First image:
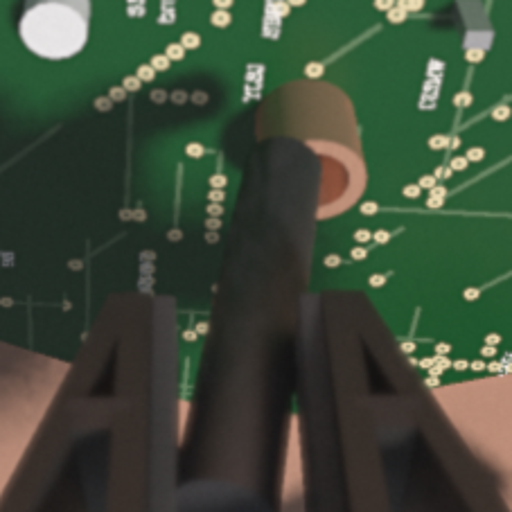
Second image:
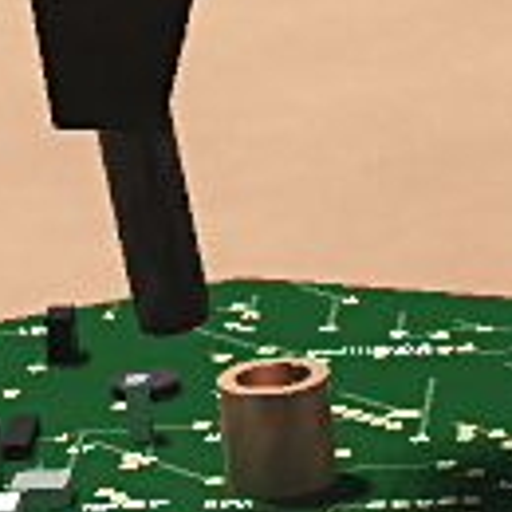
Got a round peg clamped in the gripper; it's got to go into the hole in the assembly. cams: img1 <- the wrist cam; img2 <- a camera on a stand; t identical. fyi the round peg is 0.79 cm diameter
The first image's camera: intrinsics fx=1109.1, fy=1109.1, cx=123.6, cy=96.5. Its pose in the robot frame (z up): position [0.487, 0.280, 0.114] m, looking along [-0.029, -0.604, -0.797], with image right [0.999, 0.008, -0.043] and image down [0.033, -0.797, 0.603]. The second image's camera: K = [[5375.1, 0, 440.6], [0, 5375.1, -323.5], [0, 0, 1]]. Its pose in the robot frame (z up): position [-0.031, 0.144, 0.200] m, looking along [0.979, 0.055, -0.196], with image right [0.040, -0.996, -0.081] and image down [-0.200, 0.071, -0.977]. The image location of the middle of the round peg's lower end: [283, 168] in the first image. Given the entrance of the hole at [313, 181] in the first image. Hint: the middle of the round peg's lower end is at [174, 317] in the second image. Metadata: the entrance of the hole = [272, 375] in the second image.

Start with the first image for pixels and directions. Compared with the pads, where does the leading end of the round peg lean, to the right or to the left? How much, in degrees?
10° right
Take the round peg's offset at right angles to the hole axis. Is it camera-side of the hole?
Yes.
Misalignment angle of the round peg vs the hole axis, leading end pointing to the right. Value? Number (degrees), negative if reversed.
9
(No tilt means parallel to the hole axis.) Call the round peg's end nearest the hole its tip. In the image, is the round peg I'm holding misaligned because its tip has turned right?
Yes
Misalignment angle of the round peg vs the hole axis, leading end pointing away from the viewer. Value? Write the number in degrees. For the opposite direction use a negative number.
6
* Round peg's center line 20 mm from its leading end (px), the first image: [259, 301]
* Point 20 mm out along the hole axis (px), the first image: [332, 316]
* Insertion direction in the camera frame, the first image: [0.04, -0.60, 0.80]
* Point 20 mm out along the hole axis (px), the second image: [256, 192]
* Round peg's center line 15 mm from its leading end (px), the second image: [147, 189]
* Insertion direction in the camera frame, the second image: [0.08, 0.98, 0.20]
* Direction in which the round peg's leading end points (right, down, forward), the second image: [0.16, 0.92, 0.36]
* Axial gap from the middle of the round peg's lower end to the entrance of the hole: 9 mm
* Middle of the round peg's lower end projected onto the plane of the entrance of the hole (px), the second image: [182, 396]
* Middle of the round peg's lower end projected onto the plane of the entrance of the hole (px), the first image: [277, 115]
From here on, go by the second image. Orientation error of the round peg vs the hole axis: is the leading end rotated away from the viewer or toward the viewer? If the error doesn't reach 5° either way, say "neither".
Away
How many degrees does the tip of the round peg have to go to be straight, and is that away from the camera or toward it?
10°, toward the camera
